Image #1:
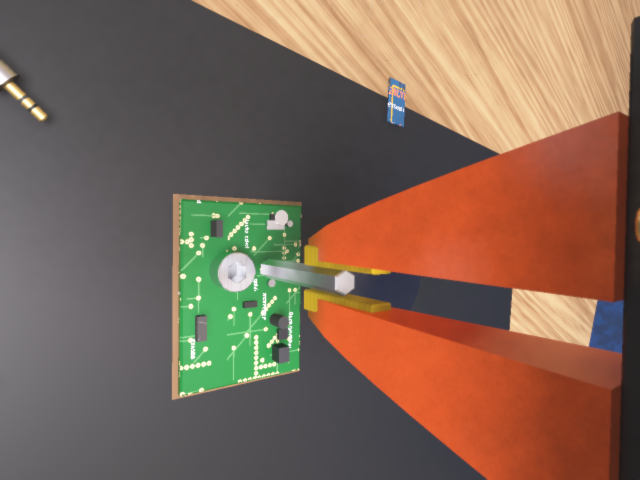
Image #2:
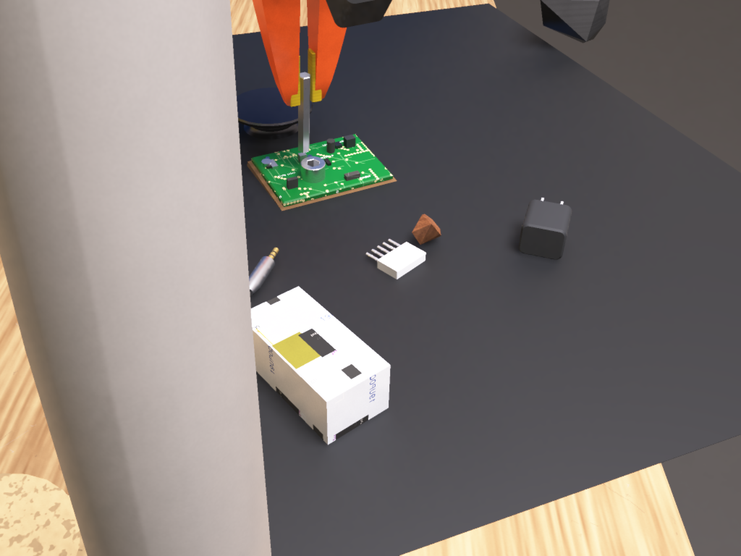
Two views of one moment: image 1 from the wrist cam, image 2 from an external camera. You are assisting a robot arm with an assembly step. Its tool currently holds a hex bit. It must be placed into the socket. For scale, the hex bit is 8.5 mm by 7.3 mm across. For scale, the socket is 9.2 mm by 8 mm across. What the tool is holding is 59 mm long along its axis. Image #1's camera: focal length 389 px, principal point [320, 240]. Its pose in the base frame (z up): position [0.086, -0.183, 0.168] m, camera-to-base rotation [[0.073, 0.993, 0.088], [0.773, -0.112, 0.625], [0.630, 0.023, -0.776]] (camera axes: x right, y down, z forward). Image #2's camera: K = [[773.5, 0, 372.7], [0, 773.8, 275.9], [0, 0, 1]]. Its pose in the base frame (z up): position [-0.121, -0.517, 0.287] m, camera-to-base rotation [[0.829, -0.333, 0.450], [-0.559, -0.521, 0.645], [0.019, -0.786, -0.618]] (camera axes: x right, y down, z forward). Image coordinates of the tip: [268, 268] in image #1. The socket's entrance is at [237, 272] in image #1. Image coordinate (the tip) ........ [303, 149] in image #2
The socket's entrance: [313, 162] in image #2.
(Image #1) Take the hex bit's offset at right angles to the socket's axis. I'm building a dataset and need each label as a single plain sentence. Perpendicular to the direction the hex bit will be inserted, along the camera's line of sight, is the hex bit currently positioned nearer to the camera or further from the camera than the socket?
It is positioned further from the camera.

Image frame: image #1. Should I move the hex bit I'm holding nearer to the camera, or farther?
I should move it nearer.
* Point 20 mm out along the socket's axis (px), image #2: [313, 137]
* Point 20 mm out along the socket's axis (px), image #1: [258, 277]
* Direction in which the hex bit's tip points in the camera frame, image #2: [-0.07, 0.70, 0.71]
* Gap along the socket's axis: 3.3 mm
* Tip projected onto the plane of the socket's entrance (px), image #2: [303, 153]

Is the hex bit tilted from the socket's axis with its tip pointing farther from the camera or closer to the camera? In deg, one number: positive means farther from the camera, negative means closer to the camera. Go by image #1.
+4
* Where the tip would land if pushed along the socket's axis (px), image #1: [264, 267]
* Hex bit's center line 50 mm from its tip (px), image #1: [329, 279]

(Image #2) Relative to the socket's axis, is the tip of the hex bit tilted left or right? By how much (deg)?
Left, 1°
